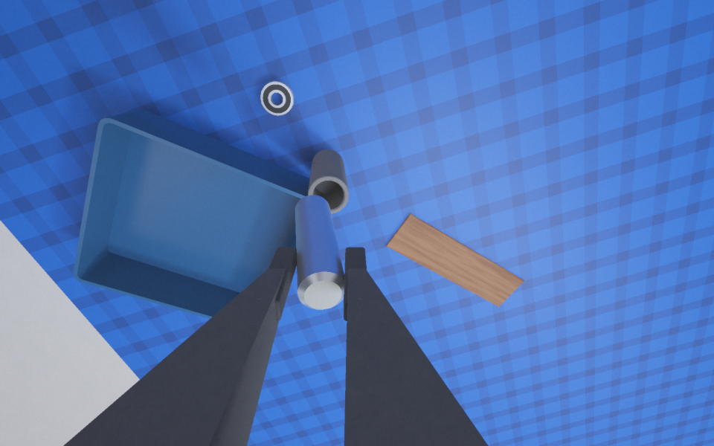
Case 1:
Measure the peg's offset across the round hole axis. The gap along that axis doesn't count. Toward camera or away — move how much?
4.2 mm away from the camera.
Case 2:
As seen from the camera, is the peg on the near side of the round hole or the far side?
near
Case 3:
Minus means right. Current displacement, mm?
7.9 mm
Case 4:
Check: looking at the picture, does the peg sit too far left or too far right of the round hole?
Too far left
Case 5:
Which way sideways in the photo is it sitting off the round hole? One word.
left
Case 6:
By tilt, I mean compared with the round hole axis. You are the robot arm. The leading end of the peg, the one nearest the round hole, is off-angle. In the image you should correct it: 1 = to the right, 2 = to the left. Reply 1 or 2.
1
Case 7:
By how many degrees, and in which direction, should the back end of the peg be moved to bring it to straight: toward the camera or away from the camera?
4°, toward the camera
